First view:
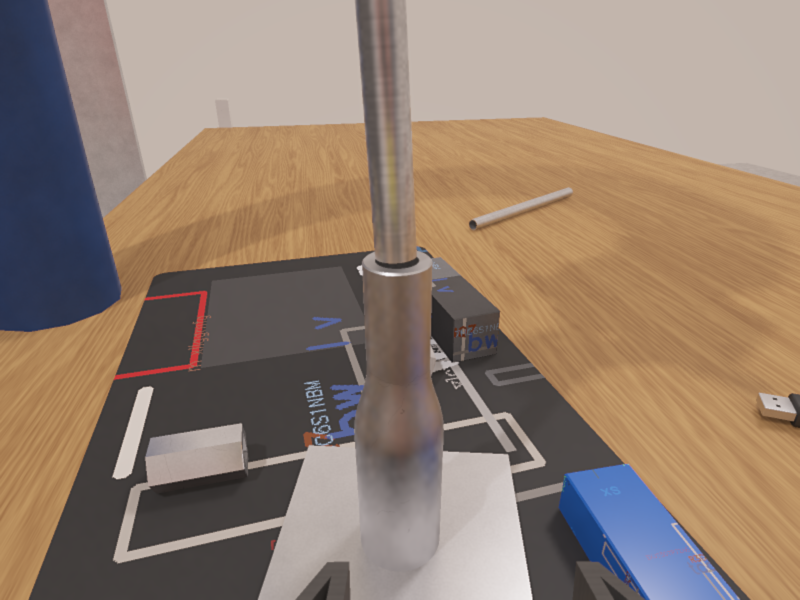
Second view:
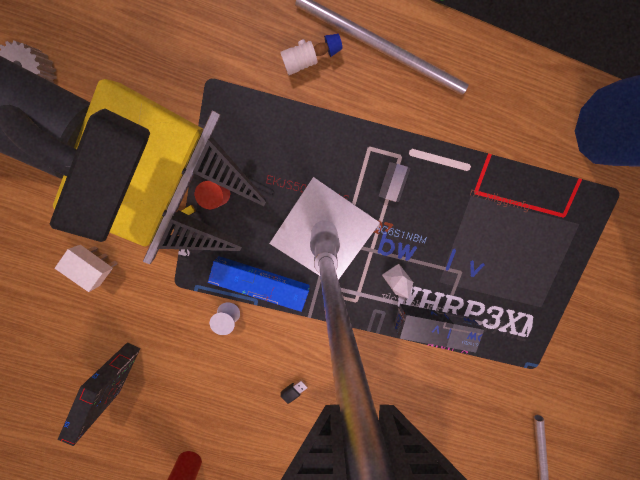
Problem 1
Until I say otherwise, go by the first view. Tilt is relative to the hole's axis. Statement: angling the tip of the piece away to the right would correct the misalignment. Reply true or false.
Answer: false
